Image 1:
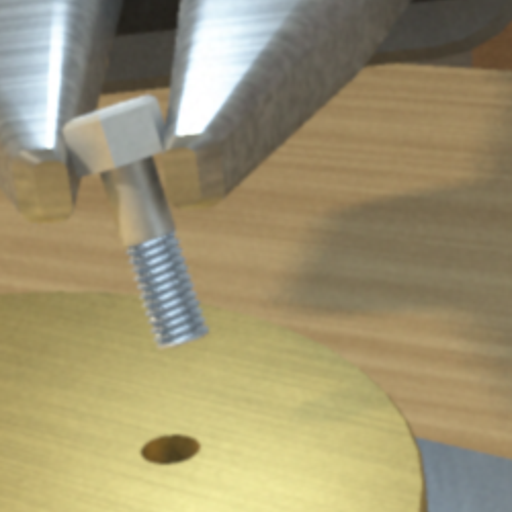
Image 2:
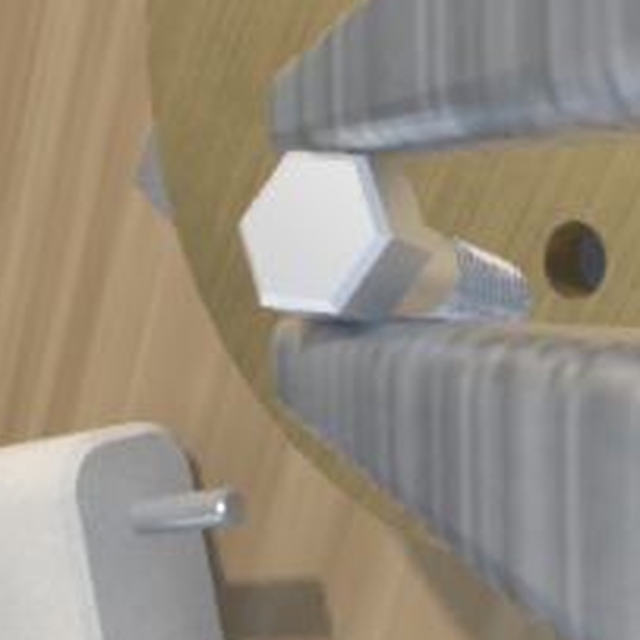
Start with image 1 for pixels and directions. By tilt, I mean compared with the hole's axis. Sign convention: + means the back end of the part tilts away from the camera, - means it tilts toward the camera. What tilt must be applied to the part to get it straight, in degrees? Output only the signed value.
-18
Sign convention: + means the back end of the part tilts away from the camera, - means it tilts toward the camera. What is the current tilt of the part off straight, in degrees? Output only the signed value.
+18
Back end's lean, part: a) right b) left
b
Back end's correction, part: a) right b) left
a
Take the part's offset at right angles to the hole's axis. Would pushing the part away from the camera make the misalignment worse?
Yes
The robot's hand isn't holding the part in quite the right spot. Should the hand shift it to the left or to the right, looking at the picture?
It should shift it to the left.
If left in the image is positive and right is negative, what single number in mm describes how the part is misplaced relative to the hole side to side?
-2.9 mm
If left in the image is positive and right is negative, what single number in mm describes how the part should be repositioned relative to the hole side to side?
+2.9 mm
